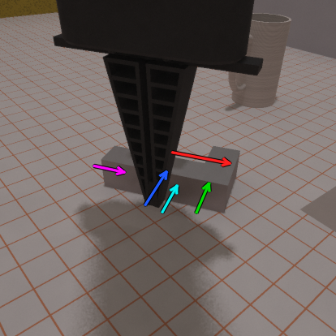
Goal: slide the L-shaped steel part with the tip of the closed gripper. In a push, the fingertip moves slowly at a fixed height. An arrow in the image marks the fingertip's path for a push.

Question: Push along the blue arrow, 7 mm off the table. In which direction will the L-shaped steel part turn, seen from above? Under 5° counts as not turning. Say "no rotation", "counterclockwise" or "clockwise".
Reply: clockwise
